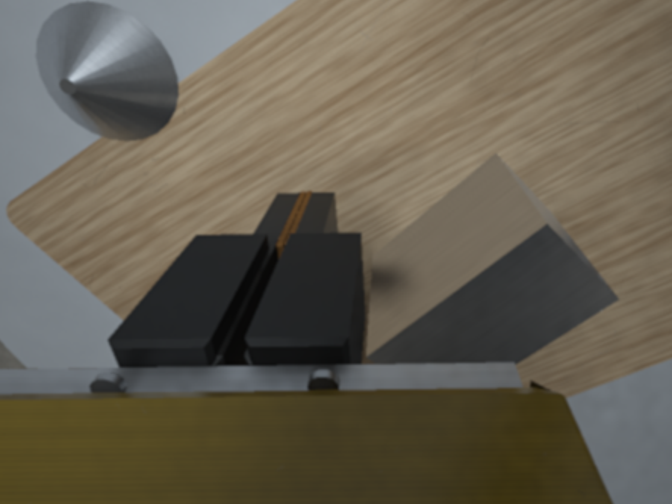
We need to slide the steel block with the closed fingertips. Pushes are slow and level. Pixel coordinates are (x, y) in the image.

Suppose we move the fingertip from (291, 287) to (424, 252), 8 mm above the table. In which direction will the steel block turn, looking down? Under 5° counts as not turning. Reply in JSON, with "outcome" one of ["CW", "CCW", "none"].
{"outcome": "none"}
